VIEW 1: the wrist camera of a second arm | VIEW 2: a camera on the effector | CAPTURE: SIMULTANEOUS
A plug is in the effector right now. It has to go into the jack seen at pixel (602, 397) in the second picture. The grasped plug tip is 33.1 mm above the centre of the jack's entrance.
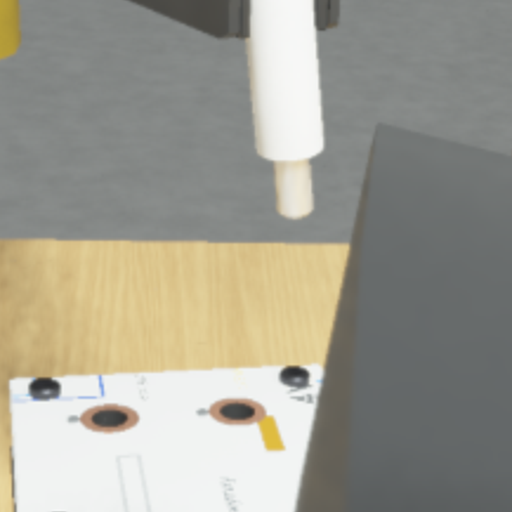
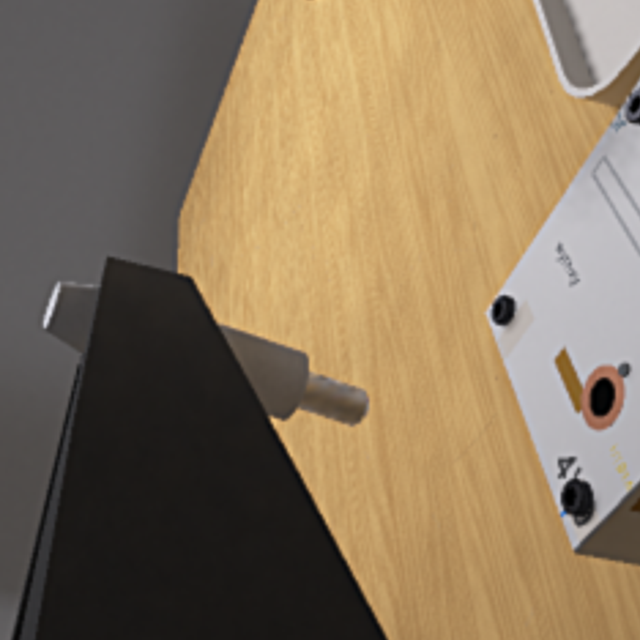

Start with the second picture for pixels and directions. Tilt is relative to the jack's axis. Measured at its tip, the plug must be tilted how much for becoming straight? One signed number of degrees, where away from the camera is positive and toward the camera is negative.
-4°
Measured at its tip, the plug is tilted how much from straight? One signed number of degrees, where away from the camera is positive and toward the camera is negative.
+4°
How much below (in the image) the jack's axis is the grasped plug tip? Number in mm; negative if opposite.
8
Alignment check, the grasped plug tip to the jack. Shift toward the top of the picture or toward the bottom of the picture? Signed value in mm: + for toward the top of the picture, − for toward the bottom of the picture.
8
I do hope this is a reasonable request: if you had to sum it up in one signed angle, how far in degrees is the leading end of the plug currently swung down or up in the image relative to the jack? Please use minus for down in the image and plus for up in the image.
-7°
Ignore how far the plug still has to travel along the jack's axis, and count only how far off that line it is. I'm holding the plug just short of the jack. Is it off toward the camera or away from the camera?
It's off away from the camera.
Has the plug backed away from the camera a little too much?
Yes
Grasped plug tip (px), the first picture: (295, 213)
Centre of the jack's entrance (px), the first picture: (237, 411)
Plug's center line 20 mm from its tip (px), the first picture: (285, 90)
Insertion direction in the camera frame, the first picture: [-0.07, 0.88, 0.47]
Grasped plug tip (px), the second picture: (362, 409)
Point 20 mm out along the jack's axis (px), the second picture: (471, 370)
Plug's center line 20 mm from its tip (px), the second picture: (233, 366)
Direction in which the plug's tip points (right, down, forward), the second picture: [0.93, 0.32, 0.18]
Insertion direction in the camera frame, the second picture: [0.97, 0.20, 0.12]
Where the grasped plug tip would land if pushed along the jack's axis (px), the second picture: (576, 451)
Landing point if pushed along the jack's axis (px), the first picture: (286, 399)
